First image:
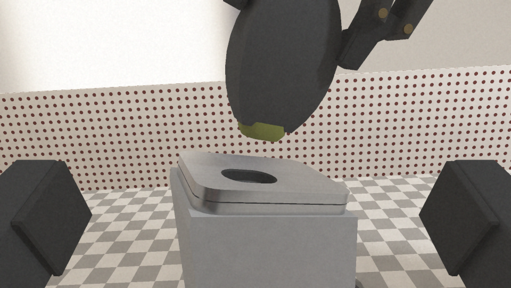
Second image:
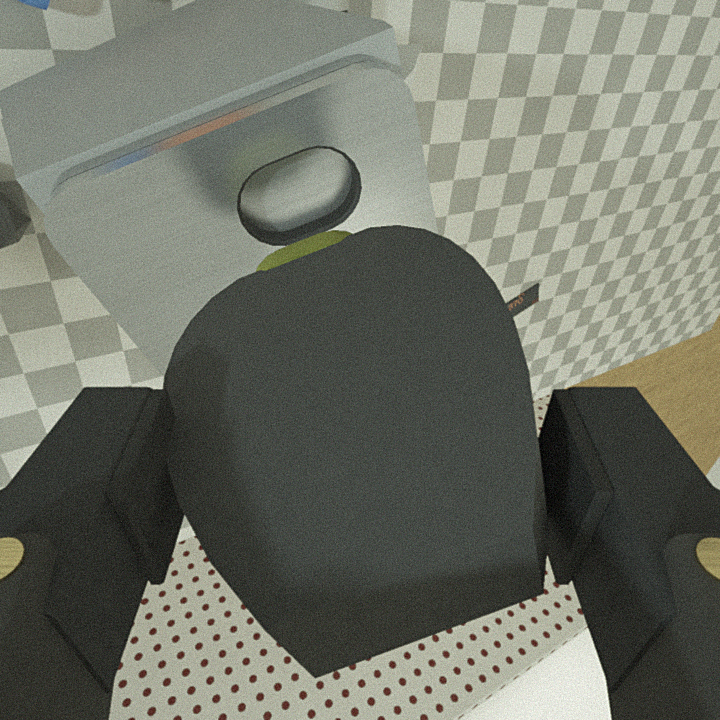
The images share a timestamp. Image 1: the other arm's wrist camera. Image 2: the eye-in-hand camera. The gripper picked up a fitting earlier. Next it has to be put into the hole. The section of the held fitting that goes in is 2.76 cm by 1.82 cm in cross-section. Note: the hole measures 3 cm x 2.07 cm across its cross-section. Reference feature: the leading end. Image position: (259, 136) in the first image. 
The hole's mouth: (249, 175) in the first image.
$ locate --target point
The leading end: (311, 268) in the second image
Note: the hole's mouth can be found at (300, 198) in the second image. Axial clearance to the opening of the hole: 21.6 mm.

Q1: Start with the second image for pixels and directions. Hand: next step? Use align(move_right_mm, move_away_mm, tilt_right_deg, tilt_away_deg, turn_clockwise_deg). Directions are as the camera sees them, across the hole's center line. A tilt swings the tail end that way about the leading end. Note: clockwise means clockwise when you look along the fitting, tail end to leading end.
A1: align(4.1, -5.2, 2, 7, 1)

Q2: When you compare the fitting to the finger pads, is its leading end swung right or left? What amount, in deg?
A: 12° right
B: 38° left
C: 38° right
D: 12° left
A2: D

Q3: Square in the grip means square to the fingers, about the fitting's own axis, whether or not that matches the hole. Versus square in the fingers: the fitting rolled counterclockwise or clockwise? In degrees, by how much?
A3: 17° counterclockwise
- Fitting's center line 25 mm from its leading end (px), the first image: (271, 92)
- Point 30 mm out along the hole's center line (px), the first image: (259, 122)
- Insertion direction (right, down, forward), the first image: [-0.18, 0.97, 0.18]
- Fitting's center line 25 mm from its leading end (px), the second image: (329, 329)
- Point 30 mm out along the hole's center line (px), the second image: (329, 262)
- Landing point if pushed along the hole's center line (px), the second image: (293, 222)
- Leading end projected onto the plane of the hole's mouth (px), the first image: (252, 173)

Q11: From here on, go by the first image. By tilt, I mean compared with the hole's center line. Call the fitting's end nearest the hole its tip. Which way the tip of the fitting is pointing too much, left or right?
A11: It points too much to the left.

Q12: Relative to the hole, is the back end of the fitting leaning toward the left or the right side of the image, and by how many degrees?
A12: Toward the right side, 5 degrees
